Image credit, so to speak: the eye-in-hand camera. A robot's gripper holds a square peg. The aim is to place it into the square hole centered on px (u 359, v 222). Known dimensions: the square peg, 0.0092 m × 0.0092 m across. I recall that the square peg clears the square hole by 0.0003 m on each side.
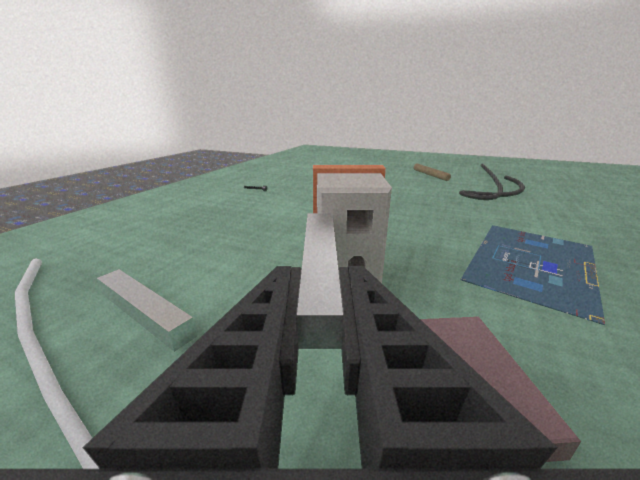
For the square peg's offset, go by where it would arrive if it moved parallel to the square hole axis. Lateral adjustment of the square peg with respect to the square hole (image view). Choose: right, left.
Right
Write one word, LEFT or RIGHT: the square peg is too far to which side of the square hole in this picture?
LEFT
